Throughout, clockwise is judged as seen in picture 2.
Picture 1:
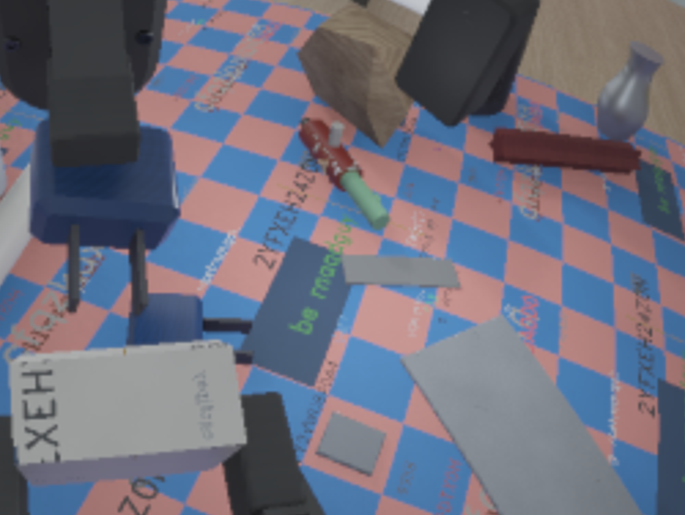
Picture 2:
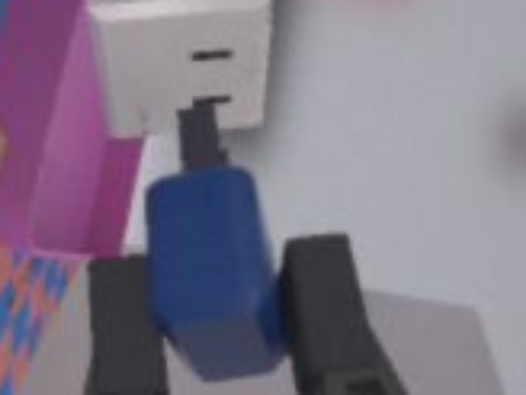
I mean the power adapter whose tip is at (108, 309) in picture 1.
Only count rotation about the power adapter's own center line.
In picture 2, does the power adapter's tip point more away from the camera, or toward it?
Away

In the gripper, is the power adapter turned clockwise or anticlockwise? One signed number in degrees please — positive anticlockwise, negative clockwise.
11.0

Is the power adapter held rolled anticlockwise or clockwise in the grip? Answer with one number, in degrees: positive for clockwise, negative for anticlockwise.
-11.0
